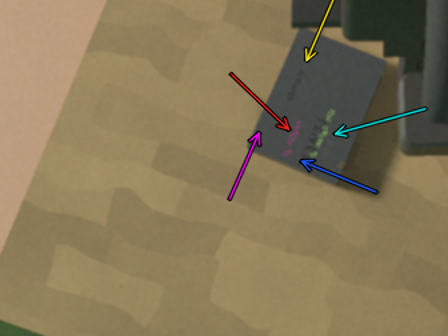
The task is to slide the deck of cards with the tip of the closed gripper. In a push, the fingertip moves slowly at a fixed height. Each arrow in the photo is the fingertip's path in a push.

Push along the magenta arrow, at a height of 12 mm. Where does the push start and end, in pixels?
From (229, 199) to (258, 133)

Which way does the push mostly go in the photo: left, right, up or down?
up

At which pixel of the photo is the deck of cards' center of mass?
(318, 106)

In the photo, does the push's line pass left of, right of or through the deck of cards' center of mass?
Left of it

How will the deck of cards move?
It slides, and turns clockwise by about 15° (seen from above).
